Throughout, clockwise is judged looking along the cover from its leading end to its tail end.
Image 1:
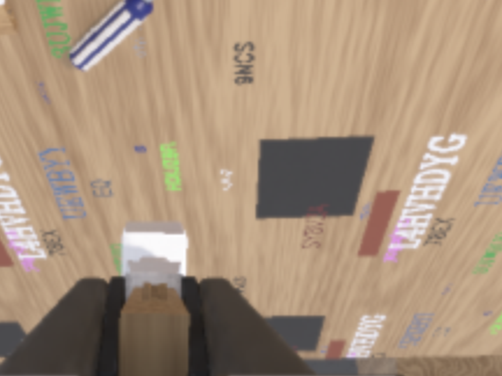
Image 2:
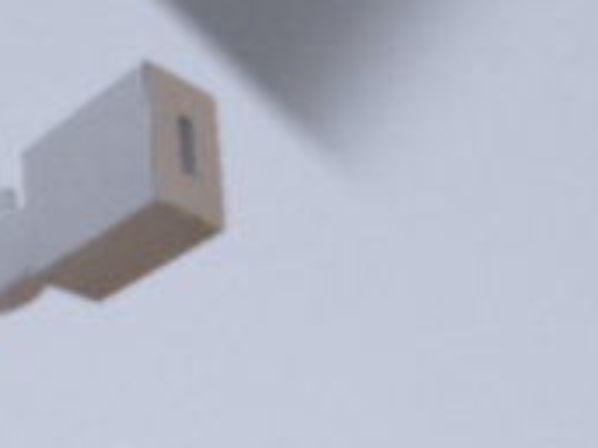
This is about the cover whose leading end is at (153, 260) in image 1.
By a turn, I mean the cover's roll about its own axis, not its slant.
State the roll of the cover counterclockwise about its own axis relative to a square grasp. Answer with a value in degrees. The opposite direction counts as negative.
+1

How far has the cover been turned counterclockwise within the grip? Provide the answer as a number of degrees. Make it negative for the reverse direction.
+1

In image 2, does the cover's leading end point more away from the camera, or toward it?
toward
